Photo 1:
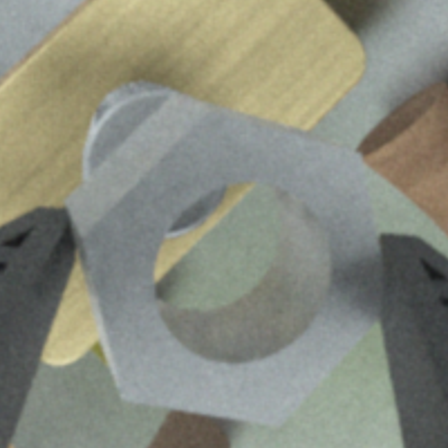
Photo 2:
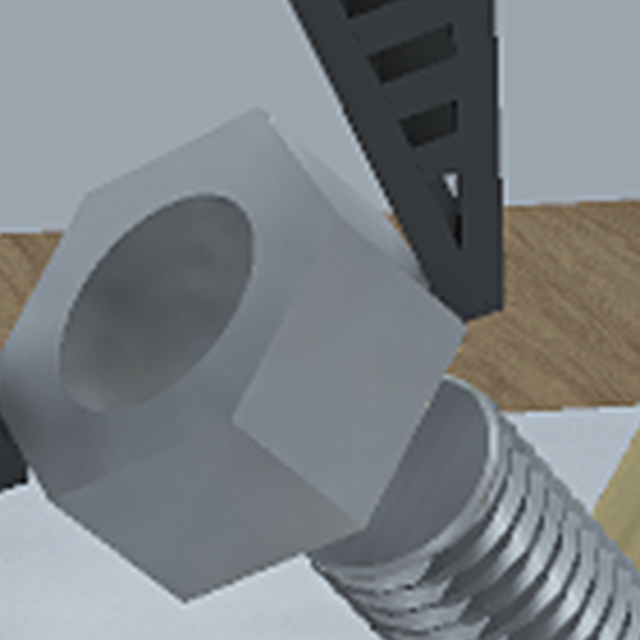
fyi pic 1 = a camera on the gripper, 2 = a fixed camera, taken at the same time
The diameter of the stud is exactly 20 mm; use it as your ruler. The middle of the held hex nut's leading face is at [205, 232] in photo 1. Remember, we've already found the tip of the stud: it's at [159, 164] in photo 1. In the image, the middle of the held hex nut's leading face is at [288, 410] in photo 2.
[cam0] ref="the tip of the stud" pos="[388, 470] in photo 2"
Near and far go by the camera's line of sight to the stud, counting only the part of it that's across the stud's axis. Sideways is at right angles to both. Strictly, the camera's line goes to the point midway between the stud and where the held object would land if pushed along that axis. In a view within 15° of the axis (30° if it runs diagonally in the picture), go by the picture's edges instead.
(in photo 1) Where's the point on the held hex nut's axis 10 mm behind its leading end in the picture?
[227, 255]
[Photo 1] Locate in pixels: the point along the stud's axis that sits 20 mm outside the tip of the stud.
[170, 185]
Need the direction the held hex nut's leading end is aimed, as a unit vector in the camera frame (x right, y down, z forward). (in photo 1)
[-0.29, -0.09, 0.95]
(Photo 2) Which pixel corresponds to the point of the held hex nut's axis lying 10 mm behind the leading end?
[210, 347]
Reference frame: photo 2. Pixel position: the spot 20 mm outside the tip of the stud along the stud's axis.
[267, 337]
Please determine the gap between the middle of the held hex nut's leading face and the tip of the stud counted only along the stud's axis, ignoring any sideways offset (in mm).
3.1 mm
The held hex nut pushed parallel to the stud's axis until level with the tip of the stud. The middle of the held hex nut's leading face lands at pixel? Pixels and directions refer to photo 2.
[307, 430]
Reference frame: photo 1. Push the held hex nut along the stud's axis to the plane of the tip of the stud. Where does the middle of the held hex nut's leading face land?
[202, 228]
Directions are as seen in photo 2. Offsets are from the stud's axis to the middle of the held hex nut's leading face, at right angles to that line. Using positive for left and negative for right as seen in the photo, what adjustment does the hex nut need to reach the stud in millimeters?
-2.7 mm
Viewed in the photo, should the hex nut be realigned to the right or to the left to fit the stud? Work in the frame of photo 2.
Right
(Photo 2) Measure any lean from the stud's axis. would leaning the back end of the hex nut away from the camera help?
no
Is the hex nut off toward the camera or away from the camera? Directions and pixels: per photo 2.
away from the camera
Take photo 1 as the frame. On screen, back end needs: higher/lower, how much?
Higher, 5.0°
